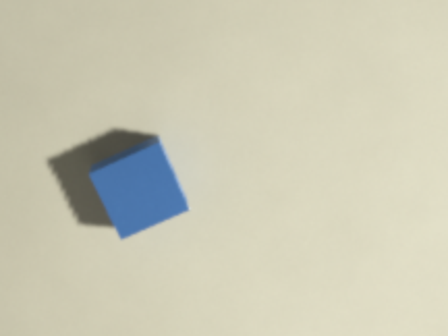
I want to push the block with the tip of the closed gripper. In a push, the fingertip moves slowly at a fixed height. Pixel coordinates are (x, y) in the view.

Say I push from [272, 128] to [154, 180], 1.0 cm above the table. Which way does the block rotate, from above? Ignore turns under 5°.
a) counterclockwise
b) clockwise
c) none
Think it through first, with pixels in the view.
In the view, it goes mostly left.
The center of mass is at [139, 187].
The push's line passes through the center of mass.
Pushing left, through the center of mass, slides it with almost no turn.
Answer: c
